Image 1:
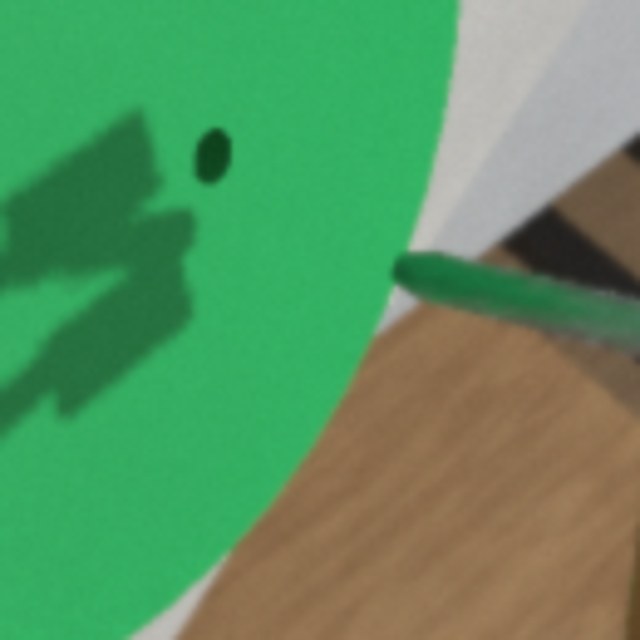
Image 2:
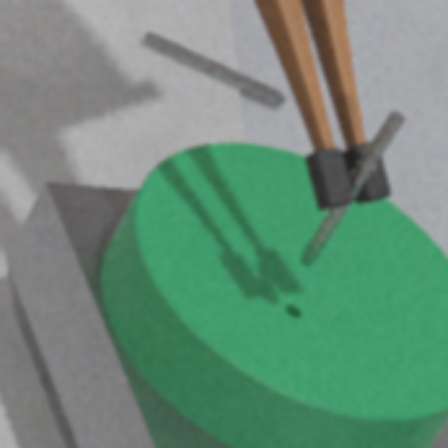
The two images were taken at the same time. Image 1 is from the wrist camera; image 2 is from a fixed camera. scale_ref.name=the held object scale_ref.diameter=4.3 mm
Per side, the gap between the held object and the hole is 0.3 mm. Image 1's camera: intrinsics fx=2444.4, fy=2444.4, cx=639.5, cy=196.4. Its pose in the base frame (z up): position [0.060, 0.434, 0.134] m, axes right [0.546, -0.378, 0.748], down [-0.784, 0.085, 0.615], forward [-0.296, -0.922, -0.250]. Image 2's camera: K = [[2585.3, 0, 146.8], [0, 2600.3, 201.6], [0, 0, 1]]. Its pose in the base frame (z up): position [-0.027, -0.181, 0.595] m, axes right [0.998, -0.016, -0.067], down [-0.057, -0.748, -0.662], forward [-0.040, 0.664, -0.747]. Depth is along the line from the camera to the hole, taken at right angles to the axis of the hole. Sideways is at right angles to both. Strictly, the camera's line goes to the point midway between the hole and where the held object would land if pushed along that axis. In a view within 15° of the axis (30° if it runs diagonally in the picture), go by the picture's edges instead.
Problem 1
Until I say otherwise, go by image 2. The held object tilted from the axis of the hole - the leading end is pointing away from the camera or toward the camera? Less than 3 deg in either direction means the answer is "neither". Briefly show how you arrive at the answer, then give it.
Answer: If it were straight, the held object would be seen about 55° from end-on
It's seen about 54° from end-on
Its back end leans 55 - 54 = 1° toward the camera, so its leading end points away from the camera
Answer: neither
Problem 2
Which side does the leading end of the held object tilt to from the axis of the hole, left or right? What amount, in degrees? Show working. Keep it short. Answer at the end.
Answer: Leading end at (305, 262)
50 mm back along its center line: (391, 125)
If it were straight, that would be at (389, 122)
The difference has a component of 3.0 px right
At about 3.99 px/mm, that's 3.0 / 3.99 = 0.8 mm
Its back end leans asin(0.8 / 50) = 1° that way, so its leading end points left
Answer: Left, 1 deg
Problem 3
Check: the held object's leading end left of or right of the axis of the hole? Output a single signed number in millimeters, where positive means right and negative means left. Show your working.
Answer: Leading end at (305, 262), hole at (293, 311)
Gap along the axis ≈ 18.9 mm
Pushed straight in, it lands at (275, 312)
Its miss has a component of 15.2 px left
Scale that way ≈ 3.74 px/mm
Offset = 15.2 / 3.74 = 4.1 mm
Answer: -4.1
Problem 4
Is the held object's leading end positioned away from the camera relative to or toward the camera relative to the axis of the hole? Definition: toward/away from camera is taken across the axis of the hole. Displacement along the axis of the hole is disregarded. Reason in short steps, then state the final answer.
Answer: Image 2: leading end at (305, 262), hole at (293, 311)
Image 1: leading end at (402, 269), hole at (212, 157)
Let g be the gap along the axis, d the offset away from image 2's camera, and s the offset to the right in image 2
s ≈ -4.1 mm
In image 2 it looks 12.4 mm out along the axis: 0.81 g + 0.59 d = 12.4
In image 1 it looks 16.9 mm out along the axis: 0.78 g - 0.61 d + 0.17 s = 16.9
Solving: g = 18.8 mm, d = -4.8 mm
Answer: Toward
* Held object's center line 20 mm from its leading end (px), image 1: (612, 322)
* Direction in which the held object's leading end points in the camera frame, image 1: [-0.86, -0.19, 0.47]
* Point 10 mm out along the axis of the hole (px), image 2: (309, 285)
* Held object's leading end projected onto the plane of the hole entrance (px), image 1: (223, 222)
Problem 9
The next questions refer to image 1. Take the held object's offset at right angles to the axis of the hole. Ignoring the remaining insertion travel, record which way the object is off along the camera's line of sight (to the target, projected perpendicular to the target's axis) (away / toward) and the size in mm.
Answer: Away, 3.6 mm
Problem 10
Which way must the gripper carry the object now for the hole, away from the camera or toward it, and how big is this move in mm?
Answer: Toward the camera, 3.6 mm.
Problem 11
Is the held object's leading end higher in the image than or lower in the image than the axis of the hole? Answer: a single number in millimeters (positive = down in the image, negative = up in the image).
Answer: 5.1
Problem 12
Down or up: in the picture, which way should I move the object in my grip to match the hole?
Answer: up
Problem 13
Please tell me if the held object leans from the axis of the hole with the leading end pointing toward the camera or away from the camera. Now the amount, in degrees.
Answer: Toward, 1 deg
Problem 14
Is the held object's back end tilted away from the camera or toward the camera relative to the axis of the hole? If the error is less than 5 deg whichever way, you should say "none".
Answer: none
